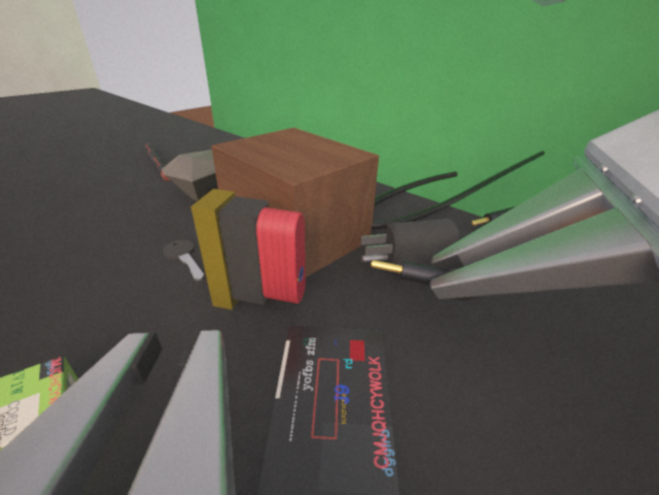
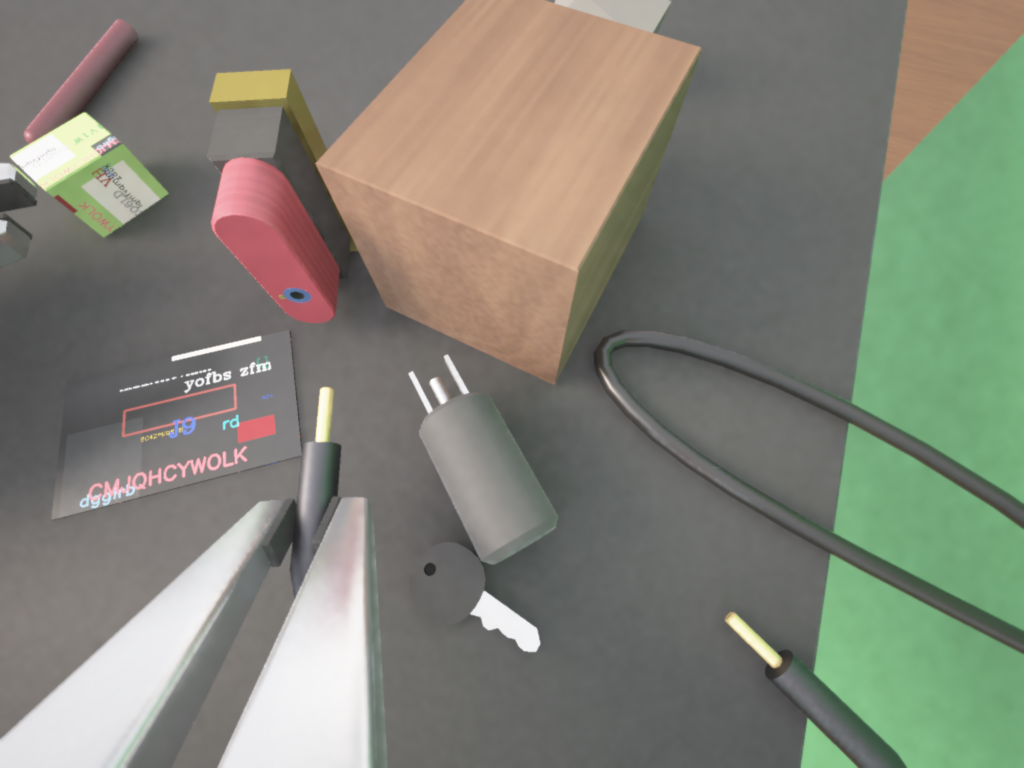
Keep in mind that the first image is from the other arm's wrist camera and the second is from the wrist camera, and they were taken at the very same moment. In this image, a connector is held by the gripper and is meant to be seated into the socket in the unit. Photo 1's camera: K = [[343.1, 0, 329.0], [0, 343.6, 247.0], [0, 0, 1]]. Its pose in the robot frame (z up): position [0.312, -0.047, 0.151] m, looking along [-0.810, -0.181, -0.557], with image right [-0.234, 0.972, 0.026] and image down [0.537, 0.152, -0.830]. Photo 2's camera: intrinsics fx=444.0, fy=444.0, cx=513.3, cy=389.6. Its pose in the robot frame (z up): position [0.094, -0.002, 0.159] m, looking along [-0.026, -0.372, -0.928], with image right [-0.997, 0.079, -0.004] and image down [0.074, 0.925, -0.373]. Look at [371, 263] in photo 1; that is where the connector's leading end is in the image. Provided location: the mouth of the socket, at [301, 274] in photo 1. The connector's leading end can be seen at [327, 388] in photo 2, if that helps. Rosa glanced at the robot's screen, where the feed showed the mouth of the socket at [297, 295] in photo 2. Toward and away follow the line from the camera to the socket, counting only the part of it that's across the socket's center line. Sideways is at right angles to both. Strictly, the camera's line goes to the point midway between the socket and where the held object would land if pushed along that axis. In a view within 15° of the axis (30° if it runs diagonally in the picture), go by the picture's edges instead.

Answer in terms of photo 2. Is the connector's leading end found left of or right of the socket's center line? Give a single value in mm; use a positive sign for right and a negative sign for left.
11.8
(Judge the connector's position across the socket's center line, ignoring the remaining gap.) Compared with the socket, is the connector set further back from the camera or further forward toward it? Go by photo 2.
Further forward
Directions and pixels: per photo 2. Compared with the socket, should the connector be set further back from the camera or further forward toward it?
Further back
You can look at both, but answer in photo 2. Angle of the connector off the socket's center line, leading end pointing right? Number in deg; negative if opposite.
0
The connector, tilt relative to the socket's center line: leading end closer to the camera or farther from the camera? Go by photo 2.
closer
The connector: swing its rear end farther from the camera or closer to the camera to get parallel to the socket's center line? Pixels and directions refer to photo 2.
closer
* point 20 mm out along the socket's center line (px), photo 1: [335, 279]
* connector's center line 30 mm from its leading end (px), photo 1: [423, 274]
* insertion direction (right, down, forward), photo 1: [-0.97, -0.15, 0.18]
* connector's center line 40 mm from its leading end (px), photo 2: [315, 522]
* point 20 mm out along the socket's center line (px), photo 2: [291, 346]
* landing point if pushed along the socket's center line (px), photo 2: [336, 284]
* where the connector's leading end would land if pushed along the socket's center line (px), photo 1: [308, 253]
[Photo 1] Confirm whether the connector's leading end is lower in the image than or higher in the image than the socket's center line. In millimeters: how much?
higher, 12.8 mm
